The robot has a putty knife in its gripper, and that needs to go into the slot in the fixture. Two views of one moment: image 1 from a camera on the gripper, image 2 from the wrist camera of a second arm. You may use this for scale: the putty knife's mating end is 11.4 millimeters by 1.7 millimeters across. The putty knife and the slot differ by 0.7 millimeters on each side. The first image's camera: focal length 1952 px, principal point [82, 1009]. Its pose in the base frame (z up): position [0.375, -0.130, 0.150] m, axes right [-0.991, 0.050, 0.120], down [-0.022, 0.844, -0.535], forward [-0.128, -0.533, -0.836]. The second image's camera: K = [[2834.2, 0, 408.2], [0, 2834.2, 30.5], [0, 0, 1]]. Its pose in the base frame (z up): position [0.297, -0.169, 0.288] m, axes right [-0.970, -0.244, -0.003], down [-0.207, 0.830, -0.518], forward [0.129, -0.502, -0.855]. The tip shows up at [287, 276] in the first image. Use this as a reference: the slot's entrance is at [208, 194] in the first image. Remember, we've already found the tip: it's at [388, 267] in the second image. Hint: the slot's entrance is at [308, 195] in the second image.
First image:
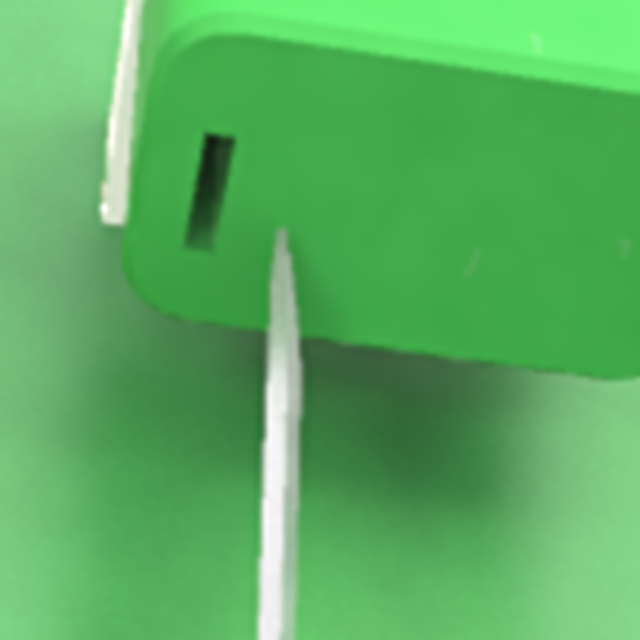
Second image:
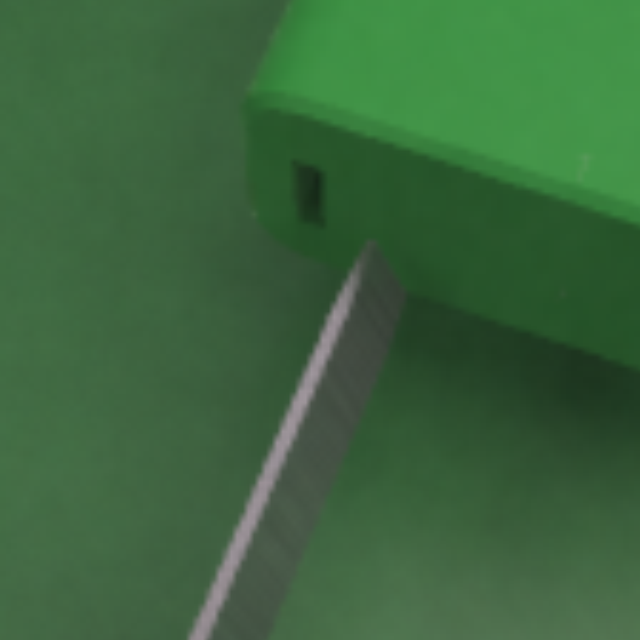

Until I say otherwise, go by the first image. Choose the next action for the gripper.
Roll the putty knife 18° clockwise, as seen from its tail end. Move the putty knife 7.9 mm to the left and 7.9 mm nearer to the camera. Then push it straight in.
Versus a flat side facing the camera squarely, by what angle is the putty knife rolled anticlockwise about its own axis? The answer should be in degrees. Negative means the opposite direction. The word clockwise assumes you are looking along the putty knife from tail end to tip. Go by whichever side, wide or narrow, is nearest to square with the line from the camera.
7
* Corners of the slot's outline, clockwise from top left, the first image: [204, 132], [236, 136], [212, 253], [182, 248]
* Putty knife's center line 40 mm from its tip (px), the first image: [279, 570]
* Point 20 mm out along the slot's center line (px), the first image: [203, 327]
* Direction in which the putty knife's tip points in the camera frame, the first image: [0.07, -0.85, 0.52]
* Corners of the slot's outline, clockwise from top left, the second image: [292, 160], [321, 169], [324, 229], [297, 219]
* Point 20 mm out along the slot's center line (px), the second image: [233, 365]
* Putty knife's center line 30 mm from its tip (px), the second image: [275, 530]
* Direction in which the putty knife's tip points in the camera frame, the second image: [0.36, -0.81, 0.46]
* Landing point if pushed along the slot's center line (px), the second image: [394, 252]
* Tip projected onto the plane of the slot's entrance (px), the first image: [287, 264]
